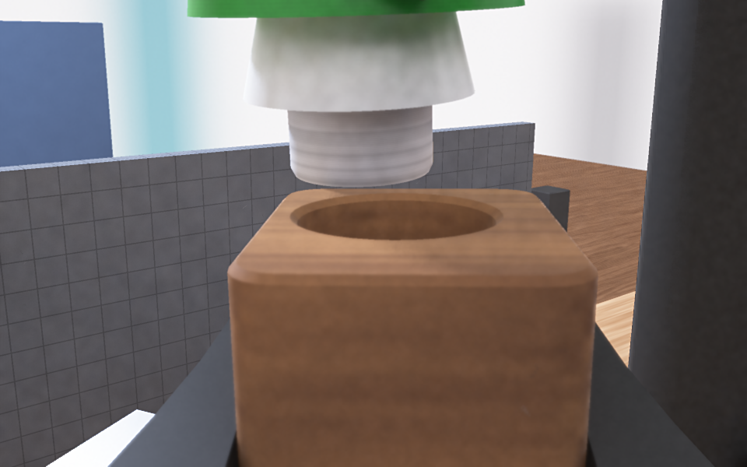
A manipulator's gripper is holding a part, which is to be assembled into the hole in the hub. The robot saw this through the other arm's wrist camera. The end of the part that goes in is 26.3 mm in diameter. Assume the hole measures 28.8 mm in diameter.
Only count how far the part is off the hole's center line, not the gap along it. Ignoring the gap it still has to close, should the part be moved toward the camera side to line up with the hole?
Yes
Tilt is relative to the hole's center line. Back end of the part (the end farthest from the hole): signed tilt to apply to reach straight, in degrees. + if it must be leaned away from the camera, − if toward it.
4°
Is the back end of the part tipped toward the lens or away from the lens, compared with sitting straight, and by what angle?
Toward the lens, 4°
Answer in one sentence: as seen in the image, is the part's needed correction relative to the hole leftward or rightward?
Its needed correction is rightward.
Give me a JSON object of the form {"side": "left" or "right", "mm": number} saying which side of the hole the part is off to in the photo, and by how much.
{"side": "left", "mm": 5.5}
